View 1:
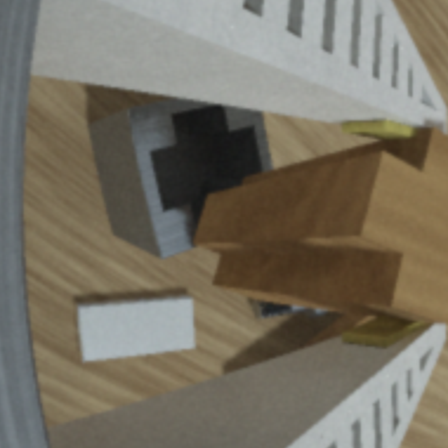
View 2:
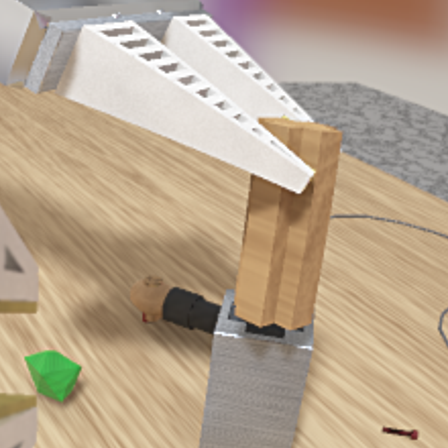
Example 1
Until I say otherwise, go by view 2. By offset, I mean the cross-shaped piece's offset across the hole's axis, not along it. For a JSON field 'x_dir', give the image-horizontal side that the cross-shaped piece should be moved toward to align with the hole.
left

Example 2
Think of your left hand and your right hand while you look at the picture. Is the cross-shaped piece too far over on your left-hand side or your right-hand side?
It's too far over on the right-hand side.

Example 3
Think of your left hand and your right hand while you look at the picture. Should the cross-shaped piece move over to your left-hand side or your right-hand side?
It should move over to the left-hand side.

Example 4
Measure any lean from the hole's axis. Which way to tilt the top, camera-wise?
Toward the camera.

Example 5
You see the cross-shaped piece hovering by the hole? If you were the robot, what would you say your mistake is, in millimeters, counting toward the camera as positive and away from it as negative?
+18.8 mm

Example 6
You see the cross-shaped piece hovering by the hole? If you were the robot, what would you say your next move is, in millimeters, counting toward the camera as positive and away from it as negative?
-18.8 mm

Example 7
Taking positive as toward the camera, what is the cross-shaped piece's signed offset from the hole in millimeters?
+18.8 mm

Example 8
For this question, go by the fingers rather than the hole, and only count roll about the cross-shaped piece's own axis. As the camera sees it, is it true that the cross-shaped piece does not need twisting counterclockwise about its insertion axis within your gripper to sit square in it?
No

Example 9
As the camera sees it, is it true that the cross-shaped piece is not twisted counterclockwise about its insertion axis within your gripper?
Yes
